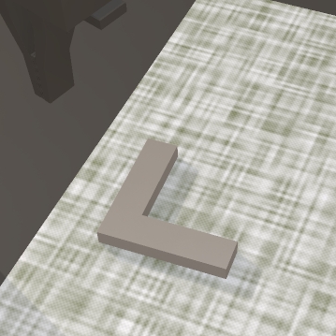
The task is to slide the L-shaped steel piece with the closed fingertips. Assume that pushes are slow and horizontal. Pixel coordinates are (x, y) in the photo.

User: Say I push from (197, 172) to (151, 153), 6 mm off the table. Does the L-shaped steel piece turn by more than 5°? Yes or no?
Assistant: Yes
